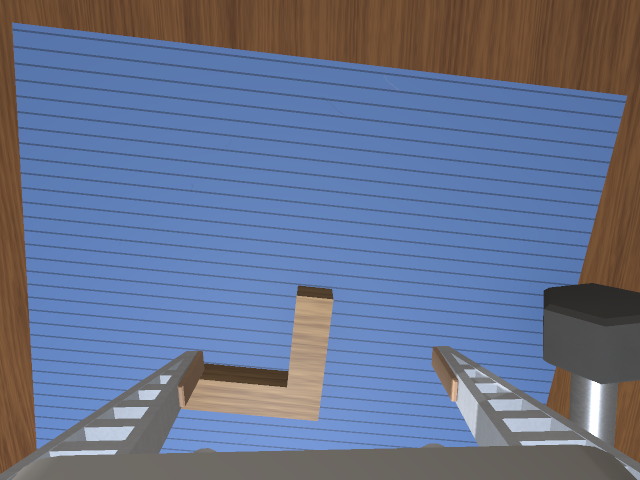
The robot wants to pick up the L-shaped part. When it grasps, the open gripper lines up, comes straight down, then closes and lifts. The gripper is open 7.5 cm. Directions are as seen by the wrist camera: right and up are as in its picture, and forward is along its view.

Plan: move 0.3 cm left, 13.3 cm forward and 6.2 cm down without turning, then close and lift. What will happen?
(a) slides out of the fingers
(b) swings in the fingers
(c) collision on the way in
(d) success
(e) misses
c

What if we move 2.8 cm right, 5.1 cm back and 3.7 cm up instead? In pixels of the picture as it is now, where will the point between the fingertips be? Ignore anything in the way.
[459, 251]

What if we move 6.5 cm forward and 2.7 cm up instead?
[318, 264]
